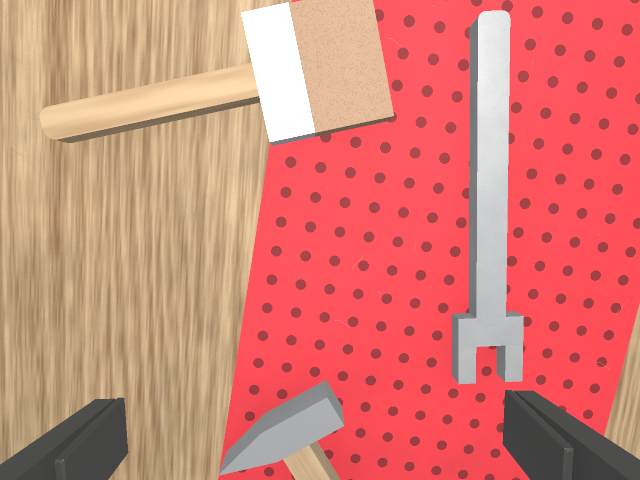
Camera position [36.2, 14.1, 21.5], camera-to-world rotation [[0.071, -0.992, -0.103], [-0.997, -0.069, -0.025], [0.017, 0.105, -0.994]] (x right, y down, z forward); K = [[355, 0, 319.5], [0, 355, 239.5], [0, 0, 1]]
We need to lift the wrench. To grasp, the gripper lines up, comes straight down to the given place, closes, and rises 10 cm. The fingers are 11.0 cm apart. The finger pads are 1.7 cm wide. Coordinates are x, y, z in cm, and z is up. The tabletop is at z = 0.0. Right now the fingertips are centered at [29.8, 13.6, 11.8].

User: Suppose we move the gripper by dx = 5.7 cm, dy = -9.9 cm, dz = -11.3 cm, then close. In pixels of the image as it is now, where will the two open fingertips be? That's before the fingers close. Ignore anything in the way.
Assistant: [395, 226] and [577, 224]

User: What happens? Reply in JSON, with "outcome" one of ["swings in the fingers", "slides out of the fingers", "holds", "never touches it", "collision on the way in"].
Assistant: {"outcome": "holds"}

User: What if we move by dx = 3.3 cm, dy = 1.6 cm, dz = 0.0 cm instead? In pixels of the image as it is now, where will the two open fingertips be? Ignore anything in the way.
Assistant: [70, 309] and [461, 303]

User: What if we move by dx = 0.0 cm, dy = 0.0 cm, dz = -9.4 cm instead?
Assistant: [216, 318] and [413, 315]

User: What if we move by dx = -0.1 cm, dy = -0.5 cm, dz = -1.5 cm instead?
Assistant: [164, 399] and [492, 393]

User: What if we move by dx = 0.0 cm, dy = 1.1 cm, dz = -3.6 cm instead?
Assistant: [145, 365] and [426, 360]

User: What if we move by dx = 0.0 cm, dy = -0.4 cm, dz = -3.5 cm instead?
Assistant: [185, 369] and [466, 364]

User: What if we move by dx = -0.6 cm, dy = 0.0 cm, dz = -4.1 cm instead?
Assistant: [179, 376] and [448, 371]
